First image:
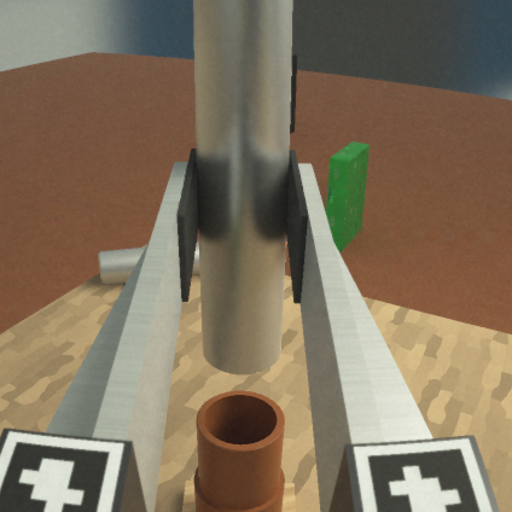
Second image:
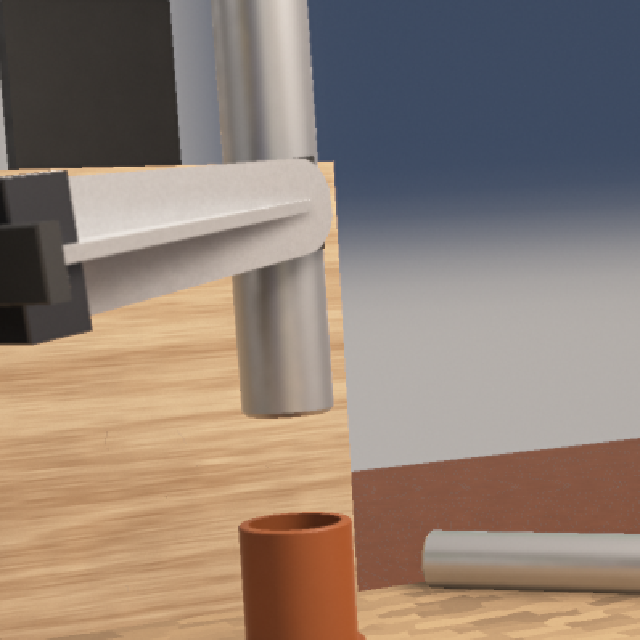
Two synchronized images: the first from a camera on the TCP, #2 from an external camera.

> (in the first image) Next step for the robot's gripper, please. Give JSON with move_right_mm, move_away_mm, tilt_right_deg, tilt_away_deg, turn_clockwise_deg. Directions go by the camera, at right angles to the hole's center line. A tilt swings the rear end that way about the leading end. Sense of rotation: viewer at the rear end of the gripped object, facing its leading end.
{"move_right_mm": 0.0, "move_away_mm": 0.0, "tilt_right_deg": 1, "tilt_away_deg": 0, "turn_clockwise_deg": 0}
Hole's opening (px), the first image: (240, 418)
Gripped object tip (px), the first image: (241, 352)
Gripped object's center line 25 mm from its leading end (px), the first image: (242, 286)
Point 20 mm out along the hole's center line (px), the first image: (241, 375)
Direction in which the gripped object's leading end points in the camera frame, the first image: [0.00, 0.93, 0.36]
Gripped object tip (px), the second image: (288, 413)
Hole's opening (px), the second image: (294, 521)
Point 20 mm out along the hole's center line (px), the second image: (290, 449)
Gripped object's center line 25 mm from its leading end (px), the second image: (281, 320)
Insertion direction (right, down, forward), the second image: [0.05, 0.99, 0.14]
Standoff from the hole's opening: 0.0297 m
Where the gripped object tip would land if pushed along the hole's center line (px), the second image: (294, 521)
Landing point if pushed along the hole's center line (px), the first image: (240, 418)
